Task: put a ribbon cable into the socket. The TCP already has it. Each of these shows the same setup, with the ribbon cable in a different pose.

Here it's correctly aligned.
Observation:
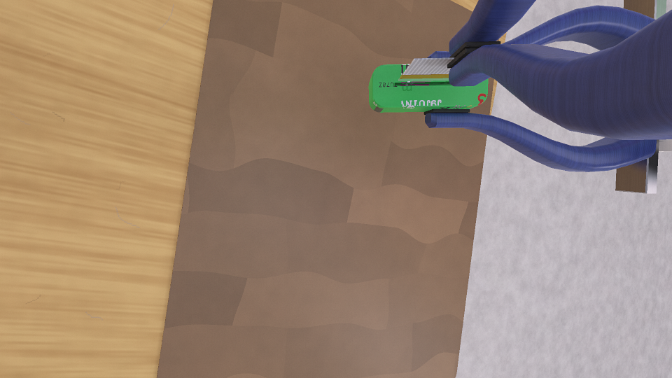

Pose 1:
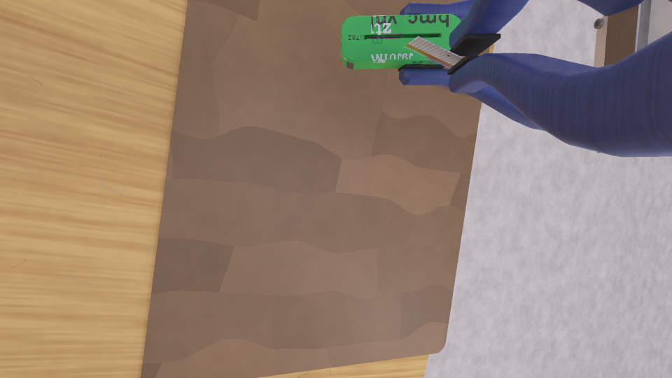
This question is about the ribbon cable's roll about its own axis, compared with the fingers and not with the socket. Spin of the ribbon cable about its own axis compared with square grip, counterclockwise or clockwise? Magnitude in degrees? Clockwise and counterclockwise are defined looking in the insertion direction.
Clockwise, 25°
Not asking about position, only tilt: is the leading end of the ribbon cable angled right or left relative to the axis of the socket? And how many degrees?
Right, 1°
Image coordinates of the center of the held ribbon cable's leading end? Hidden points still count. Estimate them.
[438, 62]
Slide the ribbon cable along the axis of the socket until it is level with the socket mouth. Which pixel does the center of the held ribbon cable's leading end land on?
[436, 64]
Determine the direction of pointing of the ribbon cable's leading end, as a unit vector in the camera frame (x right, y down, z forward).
[0.04, -0.28, 0.96]

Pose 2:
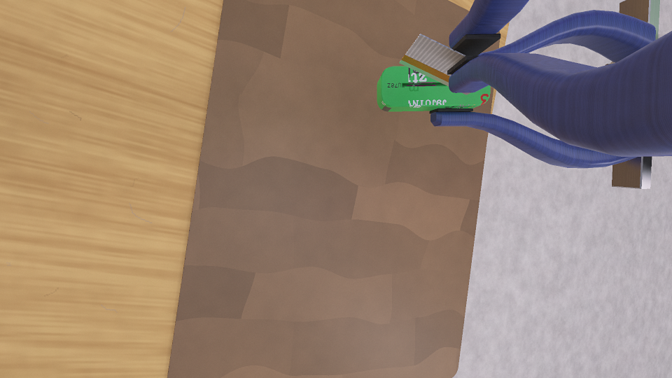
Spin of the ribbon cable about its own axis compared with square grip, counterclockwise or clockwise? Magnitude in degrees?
Clockwise, 25°
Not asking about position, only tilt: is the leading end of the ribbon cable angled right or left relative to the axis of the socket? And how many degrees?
Left, 2°
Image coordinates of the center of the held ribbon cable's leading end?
[433, 78]
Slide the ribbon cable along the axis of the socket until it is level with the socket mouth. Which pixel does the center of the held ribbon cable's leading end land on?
[423, 86]
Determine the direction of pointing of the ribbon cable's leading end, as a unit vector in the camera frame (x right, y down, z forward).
[-0.04, -0.06, 1.00]

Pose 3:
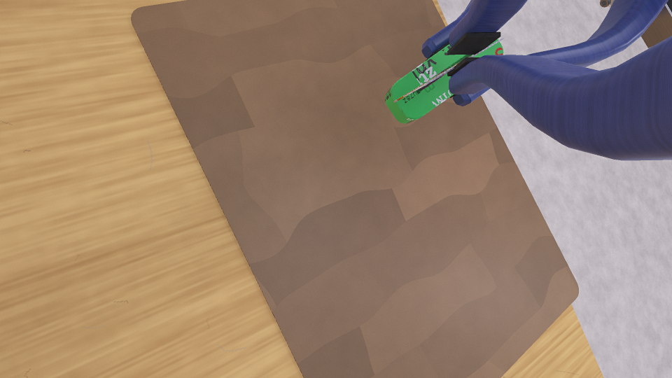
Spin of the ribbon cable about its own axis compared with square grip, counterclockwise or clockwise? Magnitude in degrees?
Counterclockwise, 30°
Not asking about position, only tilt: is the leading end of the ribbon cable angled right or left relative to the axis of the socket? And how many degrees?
Left, 9°
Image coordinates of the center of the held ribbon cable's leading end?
[424, 83]
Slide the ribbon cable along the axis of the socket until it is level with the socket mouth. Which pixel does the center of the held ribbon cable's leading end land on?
[422, 85]
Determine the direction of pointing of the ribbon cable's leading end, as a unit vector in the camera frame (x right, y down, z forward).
[-0.18, -0.05, 0.98]

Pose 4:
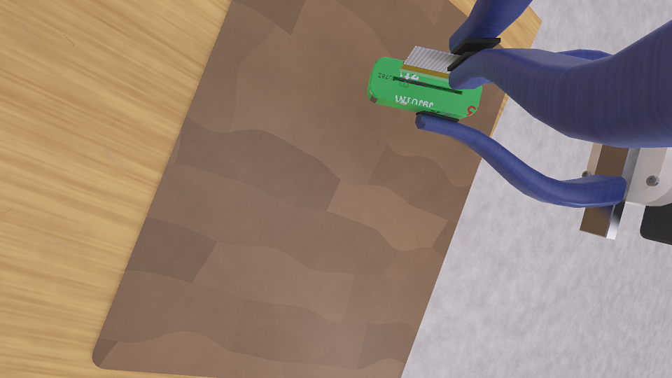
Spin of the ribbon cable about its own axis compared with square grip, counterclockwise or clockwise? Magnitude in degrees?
Clockwise, 13°
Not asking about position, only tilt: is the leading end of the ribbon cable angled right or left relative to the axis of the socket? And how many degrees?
0°
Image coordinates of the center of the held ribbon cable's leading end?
[435, 78]
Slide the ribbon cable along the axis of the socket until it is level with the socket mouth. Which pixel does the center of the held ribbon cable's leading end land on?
[427, 85]
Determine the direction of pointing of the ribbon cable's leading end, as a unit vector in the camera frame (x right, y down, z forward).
[0.01, -0.08, 1.00]

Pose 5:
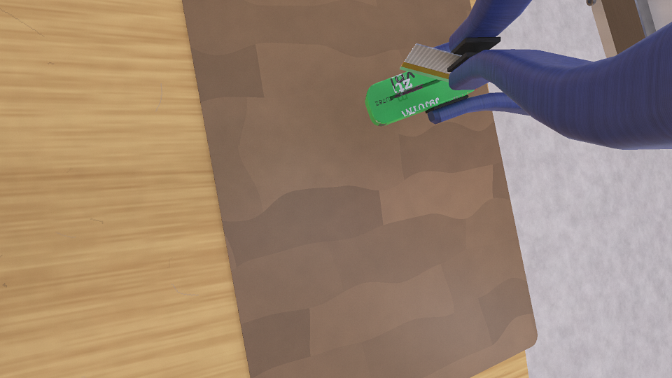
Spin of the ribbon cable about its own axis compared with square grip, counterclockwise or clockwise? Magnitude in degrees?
Clockwise, 16°
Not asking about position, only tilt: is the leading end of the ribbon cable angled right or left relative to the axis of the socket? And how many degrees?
Left, 2°
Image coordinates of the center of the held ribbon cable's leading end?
[435, 78]
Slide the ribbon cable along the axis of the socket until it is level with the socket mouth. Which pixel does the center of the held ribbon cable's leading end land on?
[429, 83]
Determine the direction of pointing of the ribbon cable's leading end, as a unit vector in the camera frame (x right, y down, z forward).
[0.01, -0.08, 1.00]

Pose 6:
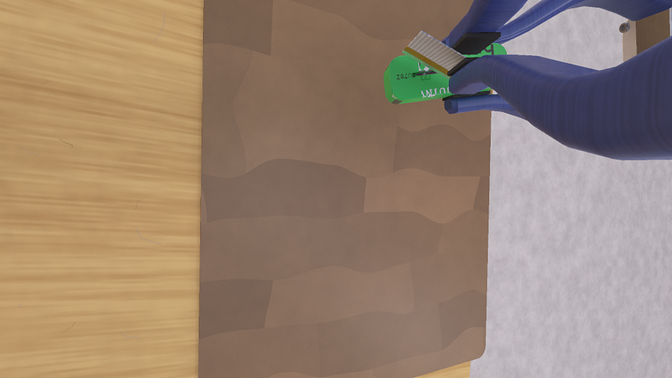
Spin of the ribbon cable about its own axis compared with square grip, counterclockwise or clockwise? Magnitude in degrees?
Clockwise, 29°
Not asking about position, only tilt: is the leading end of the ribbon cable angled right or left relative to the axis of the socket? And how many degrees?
Left, 1°
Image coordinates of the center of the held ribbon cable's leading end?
[434, 70]
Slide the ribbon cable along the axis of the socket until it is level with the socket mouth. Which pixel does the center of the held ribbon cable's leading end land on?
[432, 72]
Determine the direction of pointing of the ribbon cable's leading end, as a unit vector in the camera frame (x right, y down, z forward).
[-0.02, -0.16, 0.99]

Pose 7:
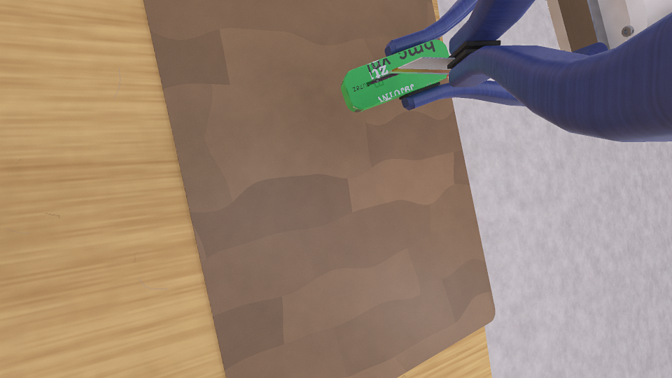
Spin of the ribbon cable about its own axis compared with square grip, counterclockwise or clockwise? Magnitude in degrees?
Counterclockwise, 1°
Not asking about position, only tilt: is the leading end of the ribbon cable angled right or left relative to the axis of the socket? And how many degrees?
Left, 7°
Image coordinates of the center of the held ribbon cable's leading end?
[424, 73]
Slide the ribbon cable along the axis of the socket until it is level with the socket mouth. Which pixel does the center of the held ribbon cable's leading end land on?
[411, 81]
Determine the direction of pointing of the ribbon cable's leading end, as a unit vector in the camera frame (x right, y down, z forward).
[-0.19, -0.16, 0.97]
